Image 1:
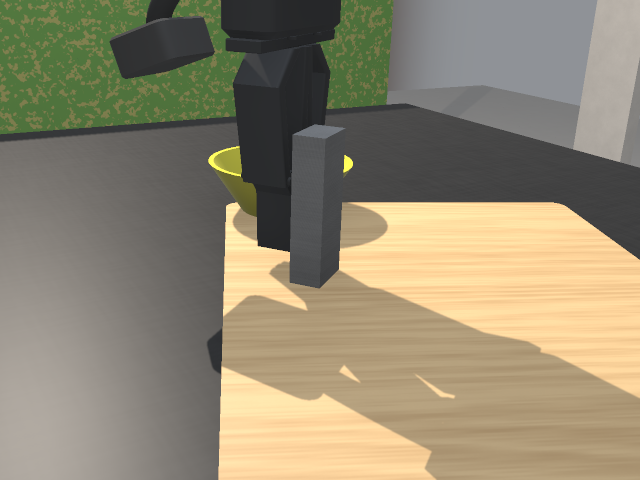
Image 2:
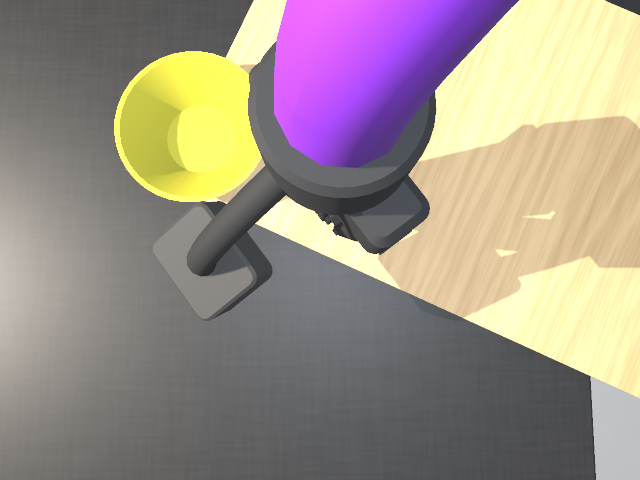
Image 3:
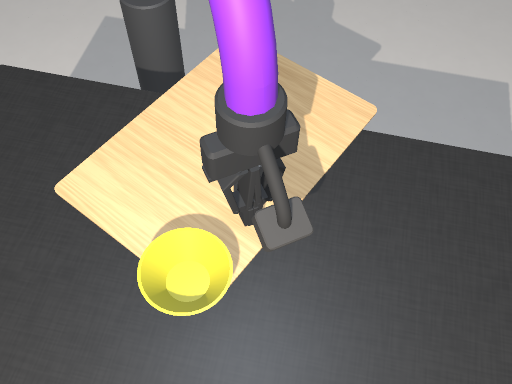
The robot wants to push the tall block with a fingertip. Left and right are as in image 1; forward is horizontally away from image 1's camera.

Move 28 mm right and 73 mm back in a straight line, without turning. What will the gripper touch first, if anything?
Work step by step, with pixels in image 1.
Path of the gripper's tip: [281, 243] to [331, 298]
Height above the table: 12 mm to 12 mm
After 3 mm, a finger hits the tall block at [311, 175].
Answer: The tall block
